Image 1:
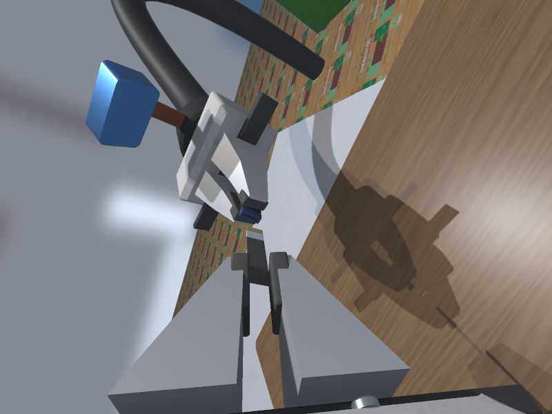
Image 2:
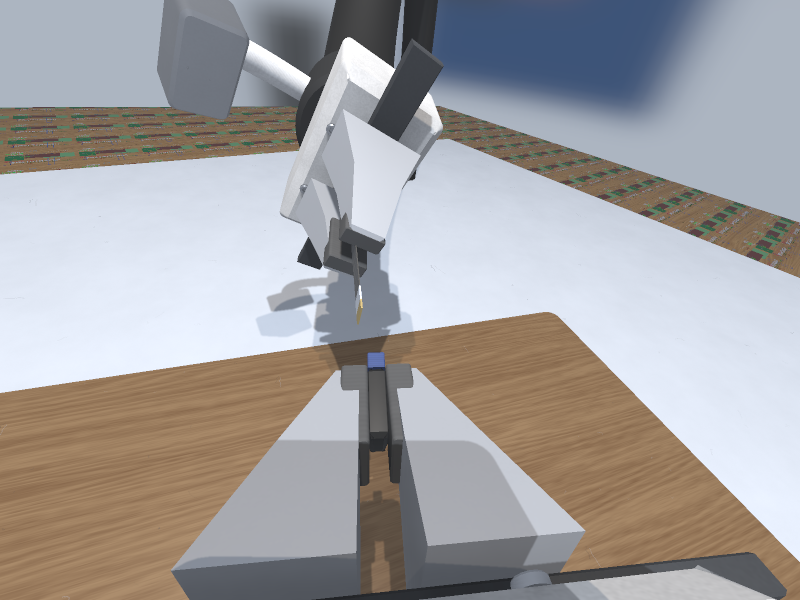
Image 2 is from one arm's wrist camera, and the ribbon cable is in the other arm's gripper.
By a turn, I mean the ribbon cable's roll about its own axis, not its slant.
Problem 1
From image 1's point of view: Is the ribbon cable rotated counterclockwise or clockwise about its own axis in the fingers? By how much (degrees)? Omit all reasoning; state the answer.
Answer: Clockwise, 19 deg
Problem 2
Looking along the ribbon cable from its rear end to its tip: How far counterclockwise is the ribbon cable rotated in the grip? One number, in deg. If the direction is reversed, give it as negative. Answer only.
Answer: -19
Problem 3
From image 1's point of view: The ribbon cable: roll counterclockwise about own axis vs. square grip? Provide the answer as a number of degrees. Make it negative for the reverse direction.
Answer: -19
